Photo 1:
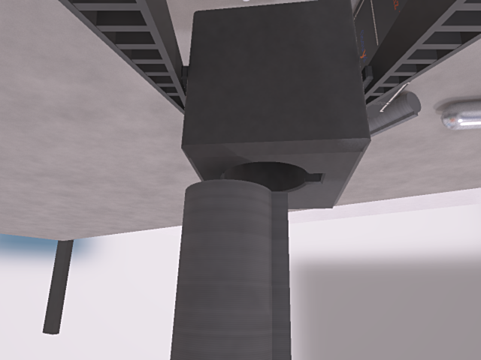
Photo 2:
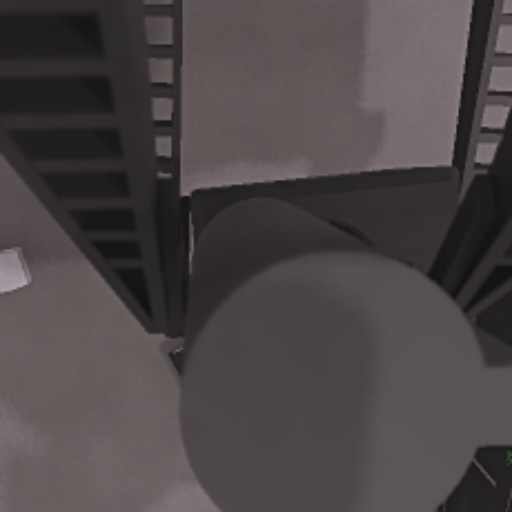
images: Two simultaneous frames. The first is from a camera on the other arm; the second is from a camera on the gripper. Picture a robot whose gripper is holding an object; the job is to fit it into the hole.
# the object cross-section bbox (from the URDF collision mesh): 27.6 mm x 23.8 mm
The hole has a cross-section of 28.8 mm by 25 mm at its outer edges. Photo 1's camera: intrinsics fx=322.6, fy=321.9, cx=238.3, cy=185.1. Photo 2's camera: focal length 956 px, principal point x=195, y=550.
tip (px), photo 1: x=229, y=194
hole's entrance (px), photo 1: x=264, y=180
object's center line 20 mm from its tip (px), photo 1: x=225, y=269
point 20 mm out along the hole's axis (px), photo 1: x=265, y=248
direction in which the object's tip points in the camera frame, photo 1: [0.03, -0.94, 0.34]
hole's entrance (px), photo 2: x=315, y=296
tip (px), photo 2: x=260, y=273
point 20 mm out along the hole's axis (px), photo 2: x=331, y=311
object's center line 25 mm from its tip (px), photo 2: x=271, y=293
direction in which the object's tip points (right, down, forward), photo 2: [0.00, -0.38, 0.92]
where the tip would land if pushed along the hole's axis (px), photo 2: x=258, y=269
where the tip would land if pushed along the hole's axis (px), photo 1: x=229, y=174
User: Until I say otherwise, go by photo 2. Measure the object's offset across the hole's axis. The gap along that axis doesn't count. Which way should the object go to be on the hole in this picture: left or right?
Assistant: right
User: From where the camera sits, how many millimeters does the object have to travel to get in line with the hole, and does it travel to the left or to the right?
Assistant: 10.1 mm, to the right
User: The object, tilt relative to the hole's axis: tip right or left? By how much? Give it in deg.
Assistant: 0.6 degrees right
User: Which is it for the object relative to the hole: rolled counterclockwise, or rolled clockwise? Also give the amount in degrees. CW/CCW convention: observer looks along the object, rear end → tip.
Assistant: 3.9 degrees clockwise
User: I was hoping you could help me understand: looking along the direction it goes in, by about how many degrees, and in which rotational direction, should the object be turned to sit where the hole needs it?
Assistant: 3.9° counterclockwise
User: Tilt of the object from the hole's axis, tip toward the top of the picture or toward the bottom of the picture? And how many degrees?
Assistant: 1.2 degrees up
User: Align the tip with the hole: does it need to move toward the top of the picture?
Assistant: no
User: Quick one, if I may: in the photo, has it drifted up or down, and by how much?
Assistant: Up, 4.5 mm
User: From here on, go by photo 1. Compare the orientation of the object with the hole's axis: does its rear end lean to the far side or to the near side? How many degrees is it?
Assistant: 1.2 degrees to the far side
